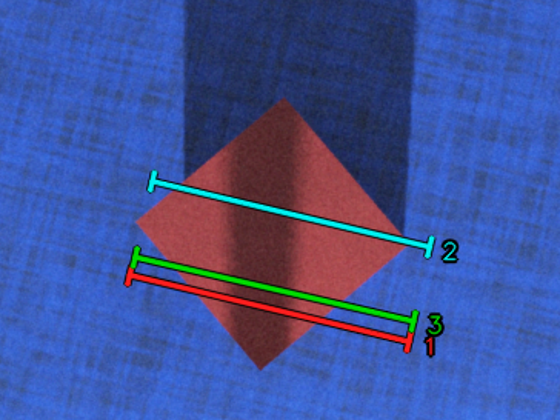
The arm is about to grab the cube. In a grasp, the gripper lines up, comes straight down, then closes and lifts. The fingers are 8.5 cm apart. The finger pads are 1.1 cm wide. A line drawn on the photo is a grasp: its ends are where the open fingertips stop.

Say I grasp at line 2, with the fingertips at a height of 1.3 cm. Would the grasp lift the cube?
Yes
